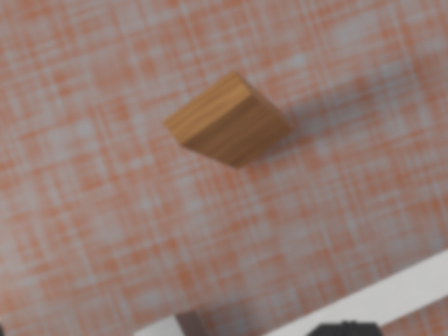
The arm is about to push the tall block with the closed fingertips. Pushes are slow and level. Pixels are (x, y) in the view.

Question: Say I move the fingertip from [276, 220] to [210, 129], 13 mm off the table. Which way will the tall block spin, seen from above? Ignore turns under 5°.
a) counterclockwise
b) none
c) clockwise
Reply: c
